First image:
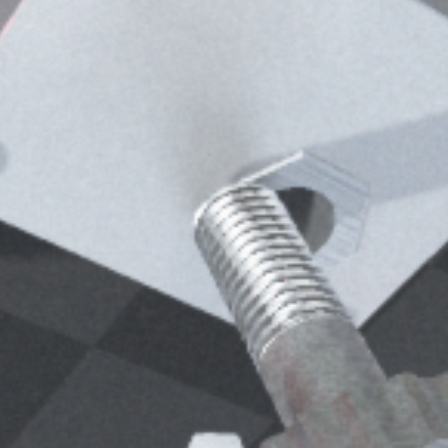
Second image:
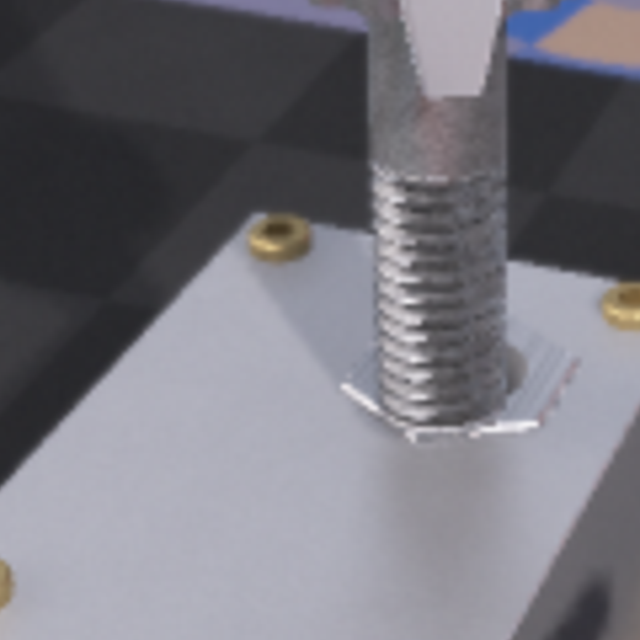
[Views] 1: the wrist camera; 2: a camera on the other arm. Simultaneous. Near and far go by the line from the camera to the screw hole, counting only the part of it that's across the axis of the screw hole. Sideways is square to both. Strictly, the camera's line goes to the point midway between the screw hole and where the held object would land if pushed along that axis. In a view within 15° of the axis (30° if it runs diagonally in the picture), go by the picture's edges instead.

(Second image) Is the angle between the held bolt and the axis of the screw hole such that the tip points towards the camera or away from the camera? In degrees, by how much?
6° towards

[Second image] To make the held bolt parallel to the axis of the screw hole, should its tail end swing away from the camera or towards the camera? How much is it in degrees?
6° towards

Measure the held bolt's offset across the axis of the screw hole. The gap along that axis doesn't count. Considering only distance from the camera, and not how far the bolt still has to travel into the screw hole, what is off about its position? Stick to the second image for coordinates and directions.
It is too close to the camera

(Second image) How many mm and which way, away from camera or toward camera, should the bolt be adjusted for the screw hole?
7.9 mm away from the camera.
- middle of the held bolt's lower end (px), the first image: (235, 217)
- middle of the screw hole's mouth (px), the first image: (287, 227)
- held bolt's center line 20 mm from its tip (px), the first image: (291, 320)
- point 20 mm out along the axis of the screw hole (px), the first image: (332, 326)
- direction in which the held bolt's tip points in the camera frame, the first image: [-0.14, -0.66, 0.74]
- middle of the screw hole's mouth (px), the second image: (462, 369)
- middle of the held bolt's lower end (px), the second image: (441, 406)
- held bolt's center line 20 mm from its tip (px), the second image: (439, 211)
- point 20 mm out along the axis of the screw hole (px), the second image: (456, 190)
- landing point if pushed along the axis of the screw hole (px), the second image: (442, 419)
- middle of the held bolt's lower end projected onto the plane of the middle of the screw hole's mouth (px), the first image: (232, 210)

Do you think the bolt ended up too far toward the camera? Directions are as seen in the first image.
Yes
